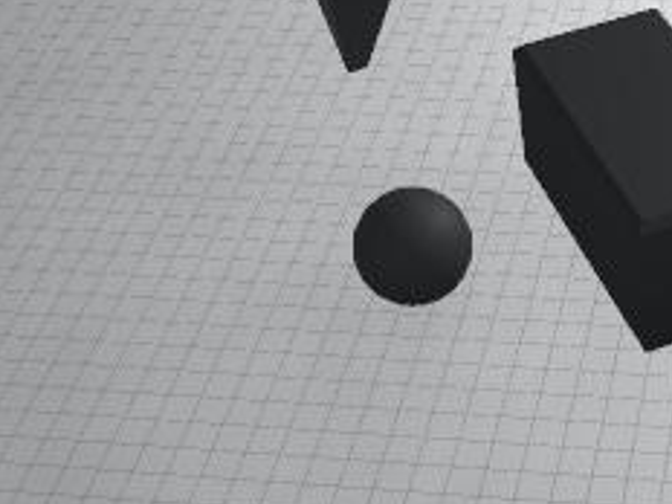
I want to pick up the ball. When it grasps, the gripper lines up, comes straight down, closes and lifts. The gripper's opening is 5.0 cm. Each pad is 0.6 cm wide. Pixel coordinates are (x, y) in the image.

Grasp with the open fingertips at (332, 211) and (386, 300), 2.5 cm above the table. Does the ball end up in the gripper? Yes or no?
No
